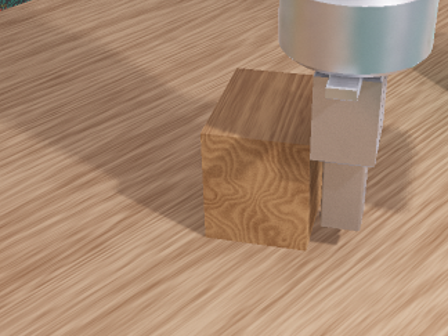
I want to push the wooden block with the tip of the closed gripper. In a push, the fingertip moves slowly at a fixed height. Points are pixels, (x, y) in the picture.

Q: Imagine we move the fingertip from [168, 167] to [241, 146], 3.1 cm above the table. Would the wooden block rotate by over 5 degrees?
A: Yes
